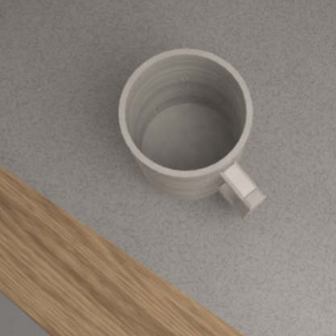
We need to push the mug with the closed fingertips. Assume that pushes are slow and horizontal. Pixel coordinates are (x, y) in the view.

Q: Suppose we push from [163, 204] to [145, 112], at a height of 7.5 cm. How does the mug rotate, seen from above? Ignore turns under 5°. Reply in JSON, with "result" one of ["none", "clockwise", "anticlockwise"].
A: {"result": "clockwise"}
